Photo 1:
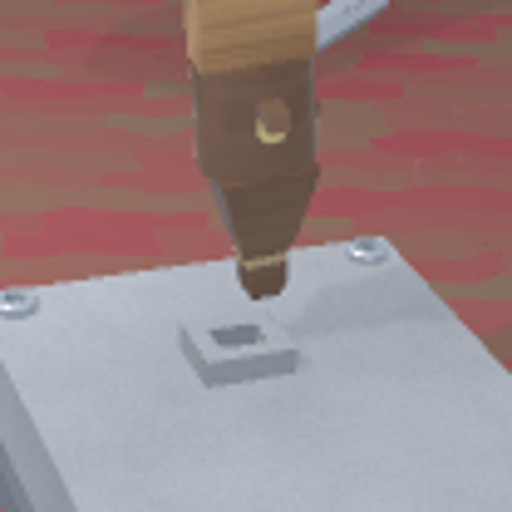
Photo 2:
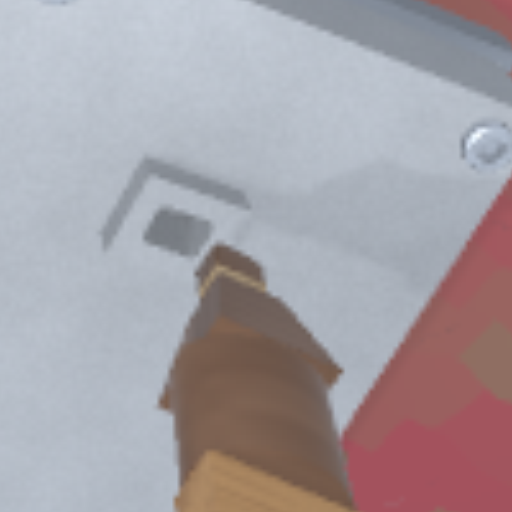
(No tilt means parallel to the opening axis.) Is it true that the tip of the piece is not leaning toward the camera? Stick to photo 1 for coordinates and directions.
Yes
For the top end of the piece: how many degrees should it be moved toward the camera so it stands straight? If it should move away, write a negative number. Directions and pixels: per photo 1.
-4°
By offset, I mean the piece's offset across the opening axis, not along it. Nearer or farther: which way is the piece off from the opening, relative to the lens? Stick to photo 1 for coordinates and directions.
Farther
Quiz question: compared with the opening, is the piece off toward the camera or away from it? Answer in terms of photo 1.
Away from it
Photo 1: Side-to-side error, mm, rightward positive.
3.1 mm
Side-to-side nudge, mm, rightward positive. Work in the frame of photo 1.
-3.1 mm
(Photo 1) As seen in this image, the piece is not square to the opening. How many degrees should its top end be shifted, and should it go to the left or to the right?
5 degrees, to the right
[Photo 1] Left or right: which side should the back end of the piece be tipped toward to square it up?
Right
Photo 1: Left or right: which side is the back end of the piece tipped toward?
Left
